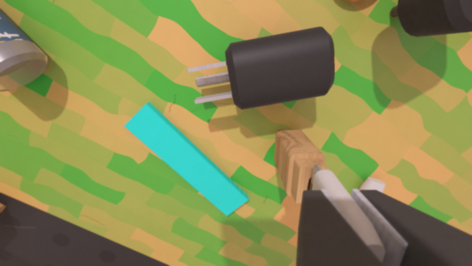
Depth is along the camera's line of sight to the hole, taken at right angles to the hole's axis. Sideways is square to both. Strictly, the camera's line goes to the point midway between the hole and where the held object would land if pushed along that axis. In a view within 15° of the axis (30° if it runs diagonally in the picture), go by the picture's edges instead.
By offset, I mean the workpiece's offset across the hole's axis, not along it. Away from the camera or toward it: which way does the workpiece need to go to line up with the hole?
away
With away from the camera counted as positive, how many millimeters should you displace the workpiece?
6.0 mm
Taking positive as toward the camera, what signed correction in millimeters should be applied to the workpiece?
-6.0 mm
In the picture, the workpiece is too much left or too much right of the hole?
Too much right
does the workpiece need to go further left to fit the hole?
yes
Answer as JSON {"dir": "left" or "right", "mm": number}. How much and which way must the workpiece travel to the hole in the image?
{"dir": "left", "mm": 3.7}
